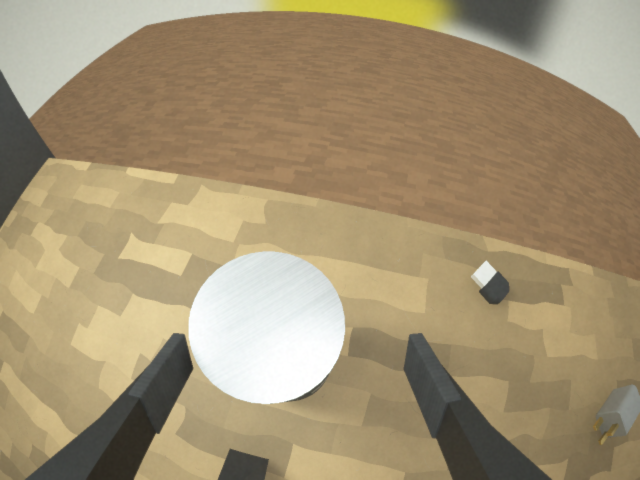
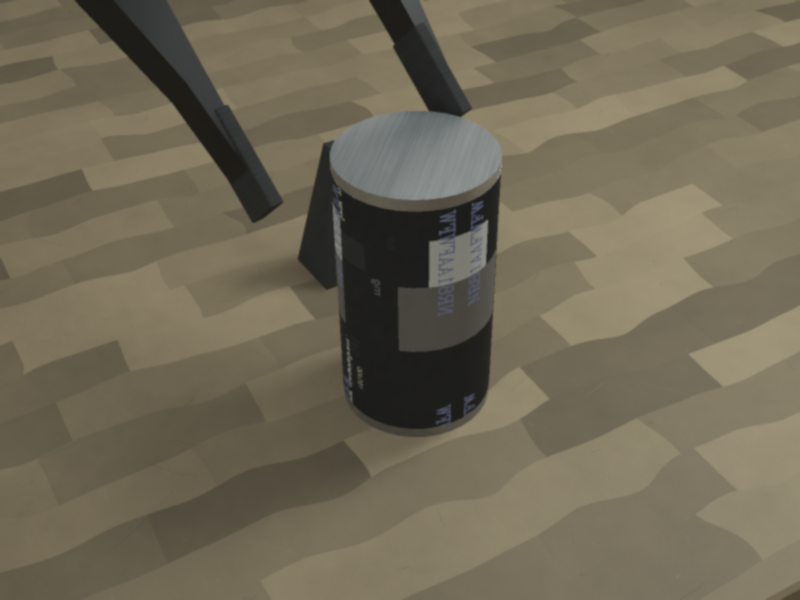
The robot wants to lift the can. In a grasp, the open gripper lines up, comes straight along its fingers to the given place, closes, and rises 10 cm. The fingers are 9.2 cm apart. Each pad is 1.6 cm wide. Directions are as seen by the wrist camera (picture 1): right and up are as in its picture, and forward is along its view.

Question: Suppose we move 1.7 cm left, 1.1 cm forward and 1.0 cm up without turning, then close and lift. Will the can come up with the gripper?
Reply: Yes
